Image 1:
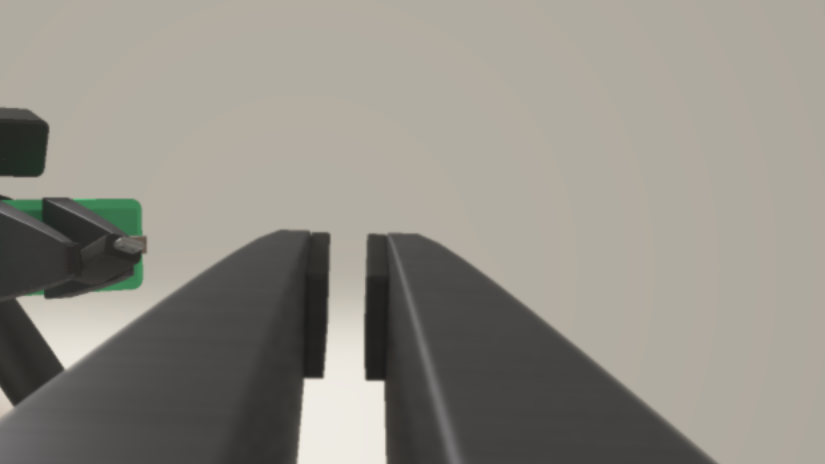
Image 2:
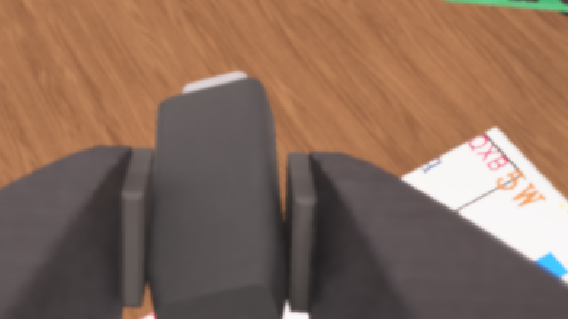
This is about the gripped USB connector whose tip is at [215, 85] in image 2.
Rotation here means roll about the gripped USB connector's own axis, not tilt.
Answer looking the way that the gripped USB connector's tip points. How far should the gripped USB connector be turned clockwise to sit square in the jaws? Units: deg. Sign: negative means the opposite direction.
17

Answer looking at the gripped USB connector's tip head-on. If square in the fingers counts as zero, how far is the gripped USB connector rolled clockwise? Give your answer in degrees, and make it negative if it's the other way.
17

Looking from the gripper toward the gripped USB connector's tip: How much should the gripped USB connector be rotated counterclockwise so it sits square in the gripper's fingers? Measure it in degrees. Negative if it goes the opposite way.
-17
